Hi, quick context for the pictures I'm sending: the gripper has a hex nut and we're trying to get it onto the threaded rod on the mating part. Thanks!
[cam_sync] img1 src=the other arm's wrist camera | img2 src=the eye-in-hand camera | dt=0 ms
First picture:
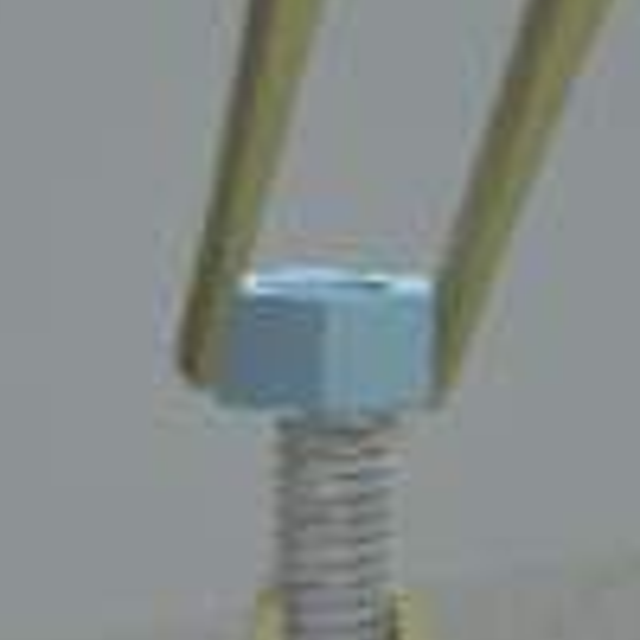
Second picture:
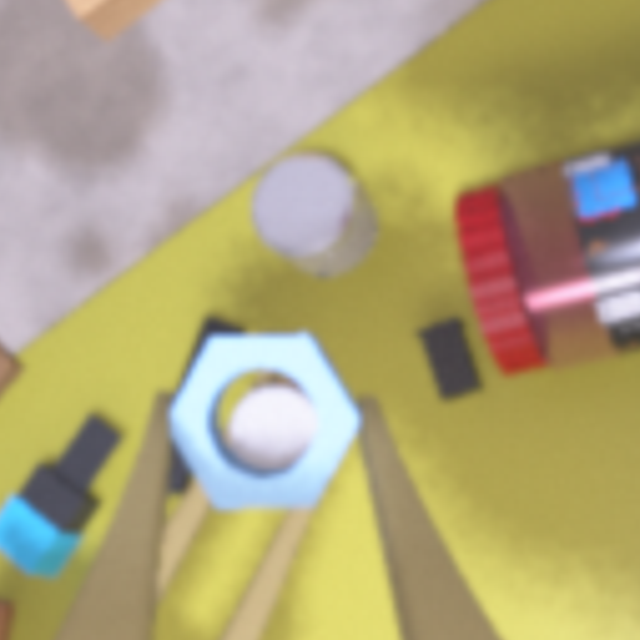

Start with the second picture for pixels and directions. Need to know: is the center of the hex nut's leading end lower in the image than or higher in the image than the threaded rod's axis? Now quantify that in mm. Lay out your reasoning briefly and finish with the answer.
Leading end at (270, 416), threaded rod at (276, 434)
Gap along the axis ≈ 1.2 mm
Pushed straight on, it lands at (271, 415)
Its miss has a component of 18.8 px up in the image
Scale that way ≈ 8.33 px/mm
Offset = 18.8 / 8.33 = 2.3 mm
Answer: Higher, 2.3 mm

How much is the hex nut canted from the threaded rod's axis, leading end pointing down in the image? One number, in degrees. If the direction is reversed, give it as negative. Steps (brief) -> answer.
Leading end at (270, 416)
10 mm back along its center line: (261, 421)
If it were straight, that would be at (262, 418)
The difference has a component of 3.3 px down in the image
At about 8.85 px/mm, that's 3.3 / 8.85 = 0.4 mm
Its back end leans asin(0.4 / 10) = 2° that way, so its leading end points up in the image
Answer: -2
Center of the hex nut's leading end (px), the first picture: (320, 395)
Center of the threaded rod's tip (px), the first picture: (337, 411)
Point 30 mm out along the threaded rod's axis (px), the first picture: (342, 77)
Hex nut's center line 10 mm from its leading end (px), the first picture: (322, 286)
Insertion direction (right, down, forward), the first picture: [-0.01, 1.00, 0.08]
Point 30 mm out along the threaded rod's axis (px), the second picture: (250, 446)
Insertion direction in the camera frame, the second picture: [0.13, 0.12, 0.98]
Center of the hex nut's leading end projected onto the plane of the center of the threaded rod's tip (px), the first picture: (320, 409)

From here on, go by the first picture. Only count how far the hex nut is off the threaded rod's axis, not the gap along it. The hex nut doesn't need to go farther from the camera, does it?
No, it doesn't.

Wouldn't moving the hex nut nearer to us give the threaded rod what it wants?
Yes

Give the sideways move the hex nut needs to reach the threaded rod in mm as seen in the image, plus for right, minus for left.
+1.6 mm

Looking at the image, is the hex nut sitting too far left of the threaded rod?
Yes
